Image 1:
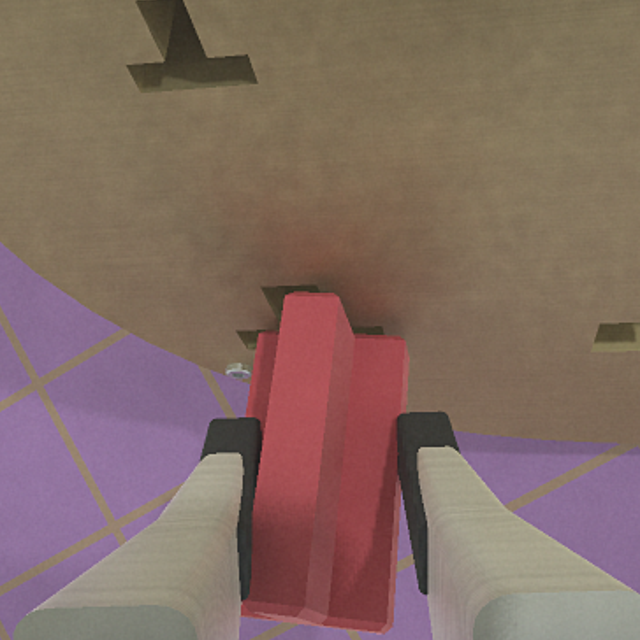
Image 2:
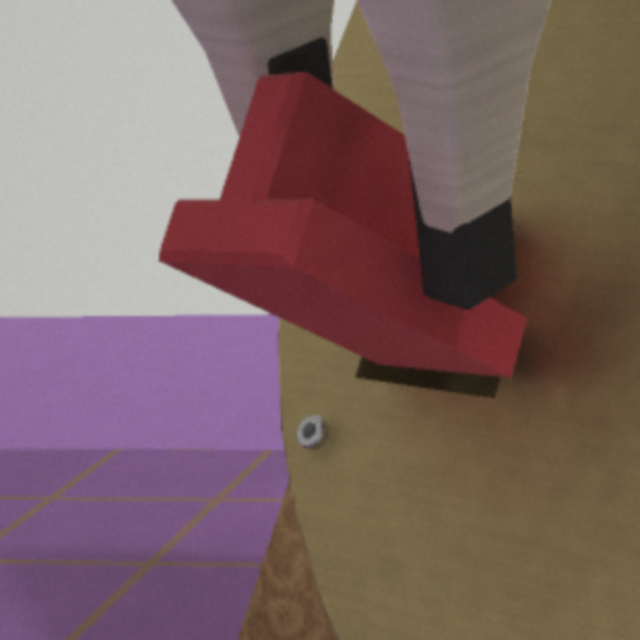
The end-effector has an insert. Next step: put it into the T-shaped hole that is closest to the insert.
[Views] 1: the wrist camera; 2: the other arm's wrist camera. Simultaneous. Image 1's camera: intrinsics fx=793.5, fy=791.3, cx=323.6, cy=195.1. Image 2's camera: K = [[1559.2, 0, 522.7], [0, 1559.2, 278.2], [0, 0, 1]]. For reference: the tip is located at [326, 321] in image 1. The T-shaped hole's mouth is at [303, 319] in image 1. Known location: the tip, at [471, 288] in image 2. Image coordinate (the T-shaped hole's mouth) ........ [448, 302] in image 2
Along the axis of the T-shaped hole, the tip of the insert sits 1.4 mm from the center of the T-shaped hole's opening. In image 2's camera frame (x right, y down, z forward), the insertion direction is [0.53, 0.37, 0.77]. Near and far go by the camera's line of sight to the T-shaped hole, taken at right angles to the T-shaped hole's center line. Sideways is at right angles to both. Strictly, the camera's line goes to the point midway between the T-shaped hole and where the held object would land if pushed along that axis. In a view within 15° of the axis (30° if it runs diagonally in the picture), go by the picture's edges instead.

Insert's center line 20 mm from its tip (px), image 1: [313, 438]
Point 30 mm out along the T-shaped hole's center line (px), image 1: [293, 497]
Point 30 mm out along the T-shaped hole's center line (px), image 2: [323, 223]
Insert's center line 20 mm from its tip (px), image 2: [381, 238]
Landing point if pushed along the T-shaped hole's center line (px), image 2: [476, 291]
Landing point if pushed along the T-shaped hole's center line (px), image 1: [327, 313]
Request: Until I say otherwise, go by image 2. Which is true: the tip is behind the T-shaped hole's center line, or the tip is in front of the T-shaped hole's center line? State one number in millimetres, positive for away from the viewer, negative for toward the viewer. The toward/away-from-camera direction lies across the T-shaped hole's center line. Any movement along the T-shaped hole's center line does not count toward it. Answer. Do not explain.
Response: -4
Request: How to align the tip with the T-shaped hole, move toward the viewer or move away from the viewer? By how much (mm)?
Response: Away, 4 mm
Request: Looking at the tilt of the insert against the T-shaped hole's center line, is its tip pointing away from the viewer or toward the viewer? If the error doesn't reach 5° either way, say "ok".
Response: ok
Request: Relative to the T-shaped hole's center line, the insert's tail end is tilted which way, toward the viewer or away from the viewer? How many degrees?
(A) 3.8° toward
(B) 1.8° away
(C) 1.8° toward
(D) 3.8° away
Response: D
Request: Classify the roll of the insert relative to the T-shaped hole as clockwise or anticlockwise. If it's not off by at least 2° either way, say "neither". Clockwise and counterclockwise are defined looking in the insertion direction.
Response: neither
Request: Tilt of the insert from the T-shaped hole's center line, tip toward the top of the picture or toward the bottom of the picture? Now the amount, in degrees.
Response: Up, 3.0°
